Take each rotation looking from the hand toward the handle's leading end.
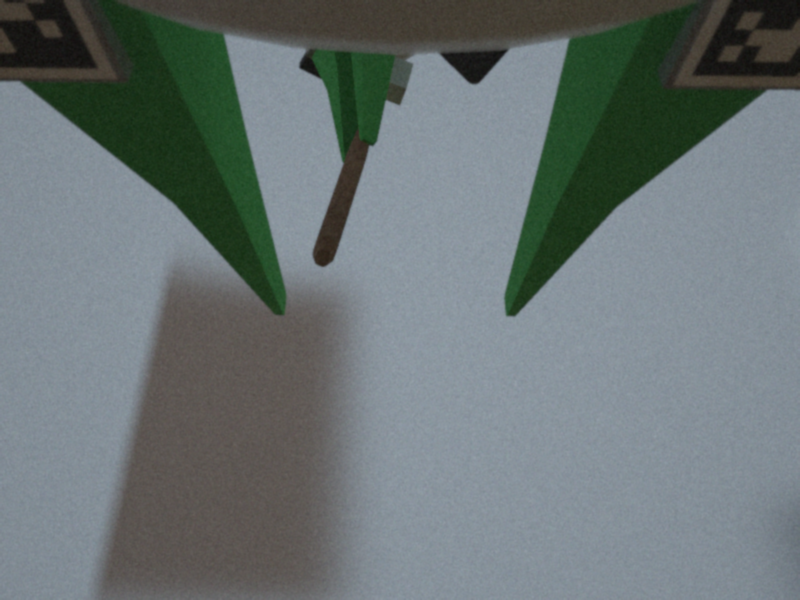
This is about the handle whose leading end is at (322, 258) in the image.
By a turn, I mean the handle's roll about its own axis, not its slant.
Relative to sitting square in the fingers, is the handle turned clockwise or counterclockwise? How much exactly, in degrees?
clockwise, 15°

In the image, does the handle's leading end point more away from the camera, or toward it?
toward

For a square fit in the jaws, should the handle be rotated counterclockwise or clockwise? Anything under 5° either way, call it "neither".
counterclockwise
